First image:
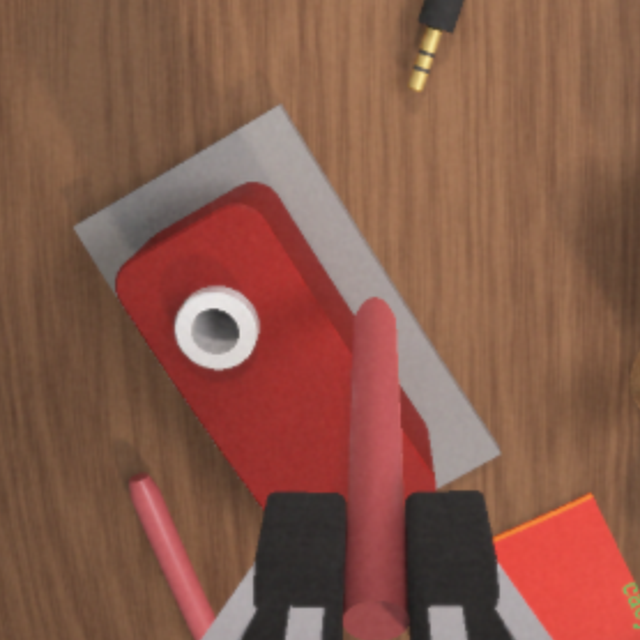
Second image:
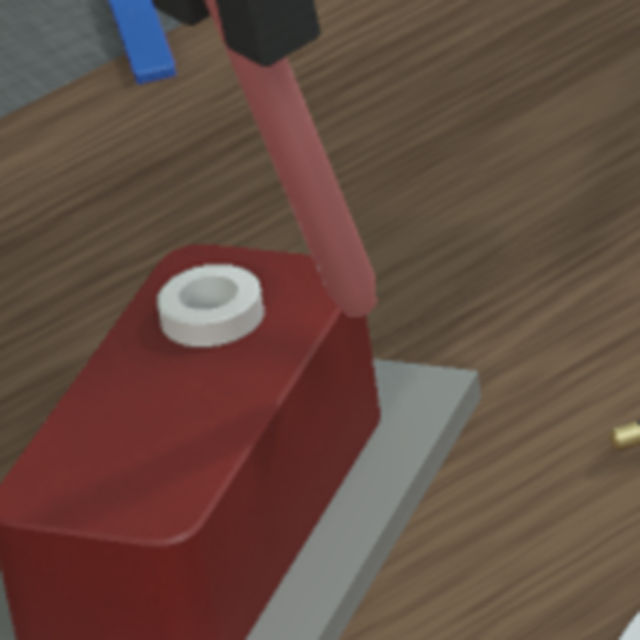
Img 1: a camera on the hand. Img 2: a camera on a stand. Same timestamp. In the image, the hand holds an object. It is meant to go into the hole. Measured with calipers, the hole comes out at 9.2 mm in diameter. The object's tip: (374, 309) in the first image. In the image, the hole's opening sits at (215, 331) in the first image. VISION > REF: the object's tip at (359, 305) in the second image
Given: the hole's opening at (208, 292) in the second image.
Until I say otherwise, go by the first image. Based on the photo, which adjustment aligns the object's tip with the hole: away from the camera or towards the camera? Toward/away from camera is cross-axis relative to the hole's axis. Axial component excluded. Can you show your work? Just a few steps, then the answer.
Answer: The first image: tip at (374, 309), hole at (215, 331)
The second image: tip at (359, 305), hole at (208, 292)
Let g be the gap along the axis, d the offset away from the first image's camera, and s the offset to the right in the first image
s ≈ 26.6 mm
In the first image it looks -15.8 mm out along the axis: 0.35 g + 0.92 d - 0.2 s = -15.8
In the second image it looks -5.5 mm out along the axis: 0.84 g - 0.15 d - 0.52 s = -5.5
Solving: g = 7.4 mm, d = -14.2 mm
=> away

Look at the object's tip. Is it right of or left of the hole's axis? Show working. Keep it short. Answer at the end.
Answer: Tip at (374, 309), hole at (215, 331)
Gap along the axis ≈ 7.4 mm
Pushed straight in, it lands at (374, 298)
Its miss has a component of 145.6 px right
Scale that way ≈ 5.48 px/mm
Offset = 145.6 / 5.48 = 26.6 mm
=> right

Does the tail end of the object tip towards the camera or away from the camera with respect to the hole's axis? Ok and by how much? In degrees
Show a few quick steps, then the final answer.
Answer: If it were straight, the object would be seen about 17° from end-on
It's seen about 30° from end-on
Its tail end leans 30 - 17 = 13° away from the camera, so its tip points towards the camera
=> away, 13°

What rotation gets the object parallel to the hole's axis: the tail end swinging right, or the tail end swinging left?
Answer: left
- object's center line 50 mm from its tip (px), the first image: (375, 495)
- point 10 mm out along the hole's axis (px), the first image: (206, 349)
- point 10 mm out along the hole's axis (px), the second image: (198, 236)
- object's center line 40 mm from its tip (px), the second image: (274, 98)
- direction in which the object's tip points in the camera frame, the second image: [0.33, 0.68, 0.65]
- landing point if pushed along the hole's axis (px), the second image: (365, 347)

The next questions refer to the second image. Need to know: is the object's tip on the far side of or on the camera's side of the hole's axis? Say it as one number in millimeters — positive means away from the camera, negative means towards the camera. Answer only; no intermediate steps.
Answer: -21.1

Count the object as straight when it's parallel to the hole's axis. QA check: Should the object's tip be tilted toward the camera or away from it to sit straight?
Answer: The tip should be tilted 7° toward the camera.

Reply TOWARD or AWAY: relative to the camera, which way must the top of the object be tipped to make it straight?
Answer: AWAY
